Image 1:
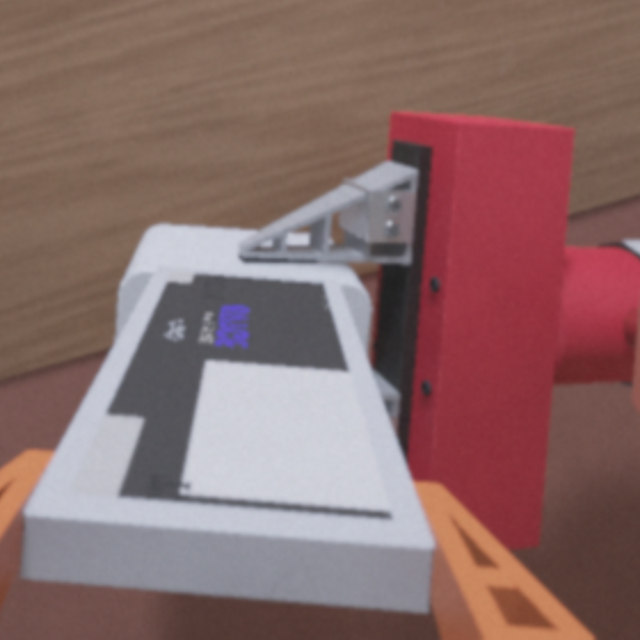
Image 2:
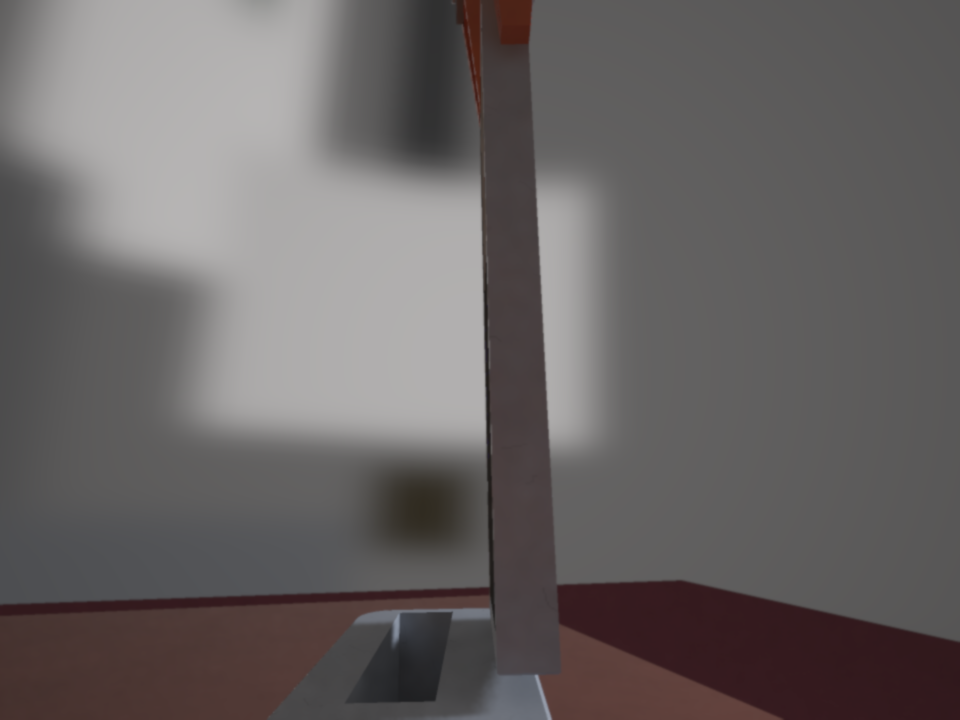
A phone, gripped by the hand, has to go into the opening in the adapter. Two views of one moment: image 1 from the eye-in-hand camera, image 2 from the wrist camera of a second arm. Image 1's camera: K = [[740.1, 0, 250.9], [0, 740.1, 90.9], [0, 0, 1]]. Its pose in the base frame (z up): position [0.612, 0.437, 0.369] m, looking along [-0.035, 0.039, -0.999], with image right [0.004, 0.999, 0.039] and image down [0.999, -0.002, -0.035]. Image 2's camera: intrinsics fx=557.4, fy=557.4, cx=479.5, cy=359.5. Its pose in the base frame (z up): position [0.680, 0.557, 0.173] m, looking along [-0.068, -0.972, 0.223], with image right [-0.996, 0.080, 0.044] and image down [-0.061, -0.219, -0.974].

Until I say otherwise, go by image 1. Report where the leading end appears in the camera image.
(246, 287)
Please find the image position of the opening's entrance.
(223, 349)
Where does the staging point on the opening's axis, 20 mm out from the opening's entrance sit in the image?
(223, 376)
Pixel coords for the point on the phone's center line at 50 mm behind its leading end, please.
(242, 349)
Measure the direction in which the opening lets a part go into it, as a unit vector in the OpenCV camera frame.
[-0.04, -0.03, 1.00]
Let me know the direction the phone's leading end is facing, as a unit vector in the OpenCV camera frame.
[0.02, -0.02, 1.00]
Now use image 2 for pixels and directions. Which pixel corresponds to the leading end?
(516, 636)
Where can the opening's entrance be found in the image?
(412, 645)
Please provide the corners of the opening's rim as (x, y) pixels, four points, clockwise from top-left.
(399, 612), (452, 611), (435, 701), (344, 703)
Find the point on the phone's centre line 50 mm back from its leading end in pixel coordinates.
(508, 377)
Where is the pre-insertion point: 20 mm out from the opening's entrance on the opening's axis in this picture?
(413, 538)
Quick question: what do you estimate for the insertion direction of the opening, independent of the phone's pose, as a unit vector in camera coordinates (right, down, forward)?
[0.02, 0.98, -0.22]
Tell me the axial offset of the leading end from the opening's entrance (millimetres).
3 mm
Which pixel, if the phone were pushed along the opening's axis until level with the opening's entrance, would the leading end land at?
(517, 651)
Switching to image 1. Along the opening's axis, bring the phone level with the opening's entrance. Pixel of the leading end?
(246, 284)
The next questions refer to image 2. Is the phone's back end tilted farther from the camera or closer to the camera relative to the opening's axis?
Farther
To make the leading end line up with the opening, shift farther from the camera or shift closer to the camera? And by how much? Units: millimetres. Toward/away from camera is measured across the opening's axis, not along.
Farther, 6 mm
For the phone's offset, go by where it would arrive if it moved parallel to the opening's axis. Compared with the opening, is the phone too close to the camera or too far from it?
Too close
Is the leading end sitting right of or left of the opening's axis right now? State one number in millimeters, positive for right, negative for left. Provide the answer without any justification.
20
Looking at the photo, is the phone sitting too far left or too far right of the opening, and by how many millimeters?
Too far right, 20 mm
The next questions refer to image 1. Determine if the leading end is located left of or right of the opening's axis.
Right
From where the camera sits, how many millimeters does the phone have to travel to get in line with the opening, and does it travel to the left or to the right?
8 mm, to the left
